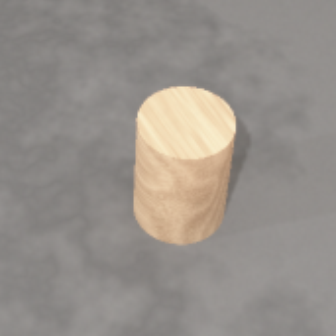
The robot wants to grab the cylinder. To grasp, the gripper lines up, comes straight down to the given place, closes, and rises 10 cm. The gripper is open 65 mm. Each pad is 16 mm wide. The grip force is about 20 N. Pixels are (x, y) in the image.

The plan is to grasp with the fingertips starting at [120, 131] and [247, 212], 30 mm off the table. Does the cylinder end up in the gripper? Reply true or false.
true
